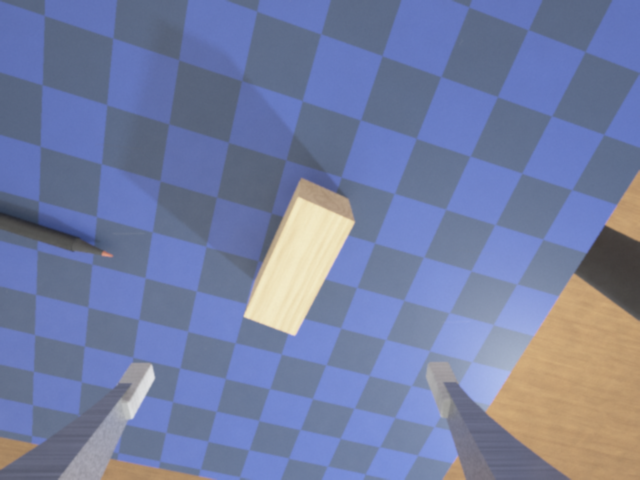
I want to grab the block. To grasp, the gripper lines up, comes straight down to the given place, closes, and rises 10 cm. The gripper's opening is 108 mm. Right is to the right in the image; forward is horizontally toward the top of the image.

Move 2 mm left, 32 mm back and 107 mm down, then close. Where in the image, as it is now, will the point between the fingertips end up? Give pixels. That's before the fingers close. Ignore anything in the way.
[299, 298]

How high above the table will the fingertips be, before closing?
17 mm

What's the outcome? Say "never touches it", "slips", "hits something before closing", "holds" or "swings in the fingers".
holds
